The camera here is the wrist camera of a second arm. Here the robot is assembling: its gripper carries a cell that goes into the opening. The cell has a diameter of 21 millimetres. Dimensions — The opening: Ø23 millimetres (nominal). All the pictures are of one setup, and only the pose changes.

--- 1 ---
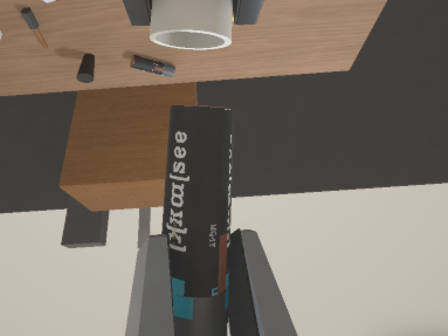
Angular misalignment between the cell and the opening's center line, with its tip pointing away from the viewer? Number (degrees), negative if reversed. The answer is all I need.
0

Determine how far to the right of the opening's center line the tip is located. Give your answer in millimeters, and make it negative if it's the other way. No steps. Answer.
5.0

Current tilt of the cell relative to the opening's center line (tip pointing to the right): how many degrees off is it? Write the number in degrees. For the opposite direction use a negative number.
0

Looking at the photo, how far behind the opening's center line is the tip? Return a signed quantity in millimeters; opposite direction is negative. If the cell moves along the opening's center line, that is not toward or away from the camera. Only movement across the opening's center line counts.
2.4
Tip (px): [202, 106]
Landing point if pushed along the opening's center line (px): [205, 43]

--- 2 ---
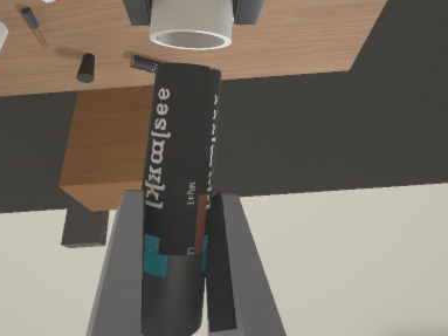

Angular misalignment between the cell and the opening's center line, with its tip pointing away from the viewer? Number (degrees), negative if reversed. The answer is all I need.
1

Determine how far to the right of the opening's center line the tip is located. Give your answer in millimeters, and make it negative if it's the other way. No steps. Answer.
0.1

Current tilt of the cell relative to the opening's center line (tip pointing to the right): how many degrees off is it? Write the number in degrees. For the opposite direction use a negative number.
2

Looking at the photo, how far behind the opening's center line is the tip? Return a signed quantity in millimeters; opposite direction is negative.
-2.3
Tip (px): [189, 68]
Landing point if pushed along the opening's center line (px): [190, 39]

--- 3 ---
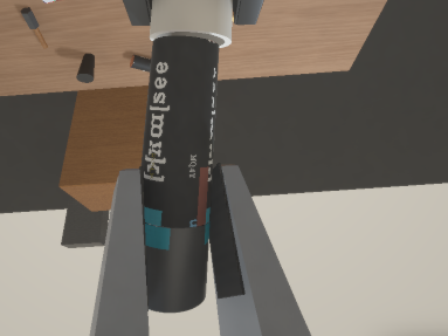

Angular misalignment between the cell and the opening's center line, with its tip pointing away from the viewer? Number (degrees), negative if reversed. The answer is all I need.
0

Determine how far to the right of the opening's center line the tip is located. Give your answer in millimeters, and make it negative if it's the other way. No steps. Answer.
-1.3

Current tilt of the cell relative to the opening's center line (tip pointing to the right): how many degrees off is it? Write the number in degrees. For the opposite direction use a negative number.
1

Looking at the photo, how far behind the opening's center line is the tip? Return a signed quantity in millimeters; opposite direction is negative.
-5.3
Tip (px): [186, 43]
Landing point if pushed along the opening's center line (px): [186, 36]

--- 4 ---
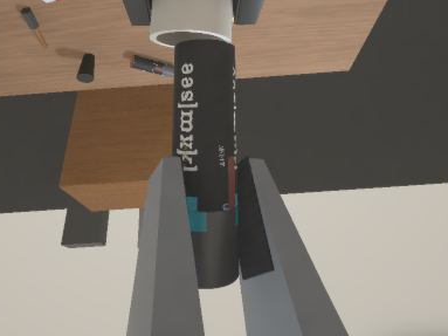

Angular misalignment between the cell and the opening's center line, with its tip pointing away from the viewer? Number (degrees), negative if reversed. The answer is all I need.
2

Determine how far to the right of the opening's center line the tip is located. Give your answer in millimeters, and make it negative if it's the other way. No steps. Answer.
5.0

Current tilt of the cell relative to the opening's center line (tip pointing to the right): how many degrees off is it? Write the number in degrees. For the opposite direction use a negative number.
-2

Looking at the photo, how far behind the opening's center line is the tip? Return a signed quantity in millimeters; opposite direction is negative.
4.8
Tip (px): [204, 46]
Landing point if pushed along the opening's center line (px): [204, 44]

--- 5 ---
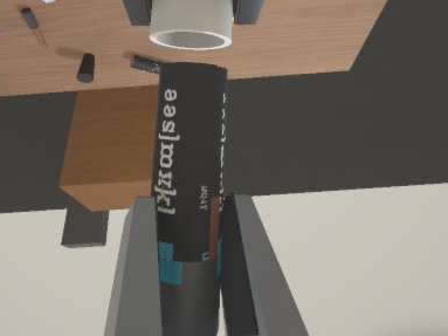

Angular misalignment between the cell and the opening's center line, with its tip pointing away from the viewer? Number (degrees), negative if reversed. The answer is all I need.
0

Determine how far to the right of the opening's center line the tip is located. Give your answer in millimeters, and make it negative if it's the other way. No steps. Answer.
1.6

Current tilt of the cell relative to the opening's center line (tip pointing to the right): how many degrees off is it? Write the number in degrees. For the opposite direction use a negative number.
0

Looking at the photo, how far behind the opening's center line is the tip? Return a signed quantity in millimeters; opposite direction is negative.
-5.9
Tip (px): [194, 67]
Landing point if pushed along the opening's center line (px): [195, 36]

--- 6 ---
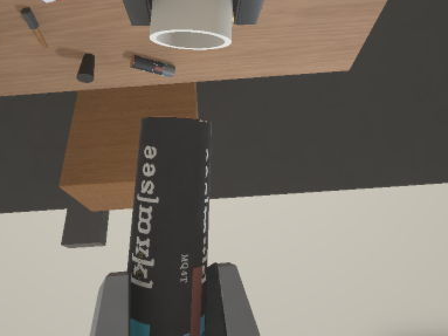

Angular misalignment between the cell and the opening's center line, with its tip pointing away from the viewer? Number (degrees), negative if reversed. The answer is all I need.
6

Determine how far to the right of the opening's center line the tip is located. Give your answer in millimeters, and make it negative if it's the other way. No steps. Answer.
-2.8

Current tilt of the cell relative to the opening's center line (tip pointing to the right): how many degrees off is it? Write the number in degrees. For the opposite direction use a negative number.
0

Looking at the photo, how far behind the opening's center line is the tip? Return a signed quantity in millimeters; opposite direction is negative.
-6.4
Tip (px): [176, 120]
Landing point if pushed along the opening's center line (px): [182, 35]

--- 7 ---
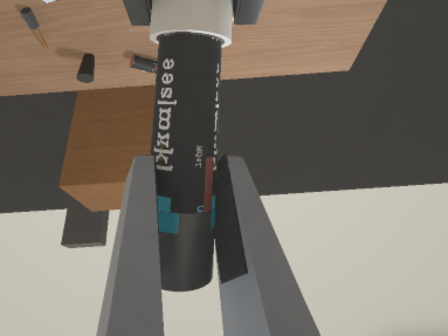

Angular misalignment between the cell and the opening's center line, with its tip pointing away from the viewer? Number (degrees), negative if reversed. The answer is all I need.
0

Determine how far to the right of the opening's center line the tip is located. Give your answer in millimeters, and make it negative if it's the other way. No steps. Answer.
0.0

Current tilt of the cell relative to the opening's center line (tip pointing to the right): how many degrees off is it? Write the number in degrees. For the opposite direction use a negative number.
0

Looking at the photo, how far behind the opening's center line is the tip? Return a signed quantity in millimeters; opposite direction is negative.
0.0
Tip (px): [190, 41]
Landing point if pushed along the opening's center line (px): [190, 40]

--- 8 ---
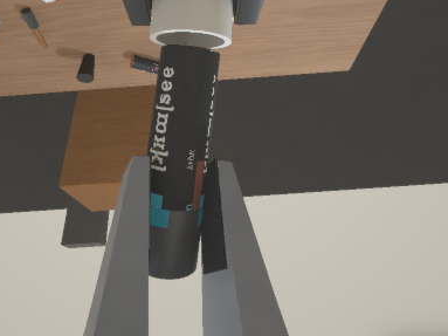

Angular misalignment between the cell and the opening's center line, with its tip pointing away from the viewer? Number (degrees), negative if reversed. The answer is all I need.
-3

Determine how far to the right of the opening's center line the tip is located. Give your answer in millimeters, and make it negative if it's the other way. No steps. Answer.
0.3

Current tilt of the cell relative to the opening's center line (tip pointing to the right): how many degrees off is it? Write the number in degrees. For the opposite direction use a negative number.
4

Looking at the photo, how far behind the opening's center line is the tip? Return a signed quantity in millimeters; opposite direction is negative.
7.0
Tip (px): [190, 50]
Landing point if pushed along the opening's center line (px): [191, 45]
